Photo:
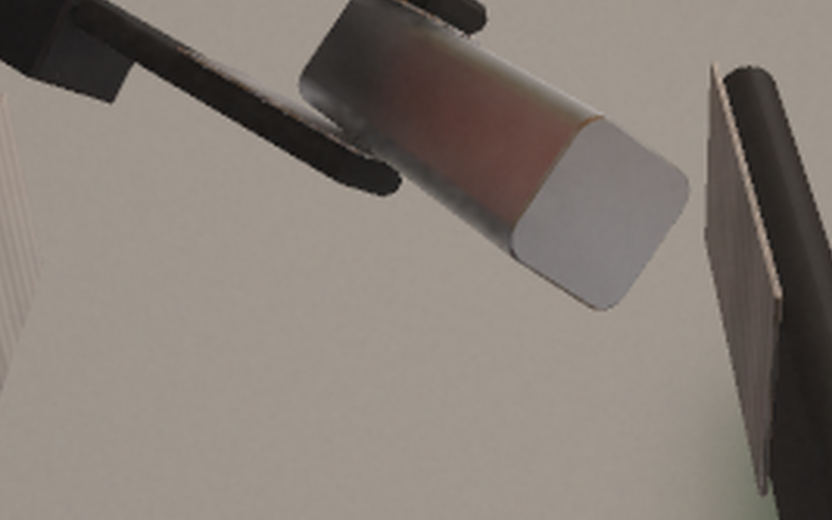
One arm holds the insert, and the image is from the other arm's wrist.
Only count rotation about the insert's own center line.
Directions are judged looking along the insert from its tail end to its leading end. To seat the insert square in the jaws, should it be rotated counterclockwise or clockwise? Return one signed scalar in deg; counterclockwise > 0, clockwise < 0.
-7
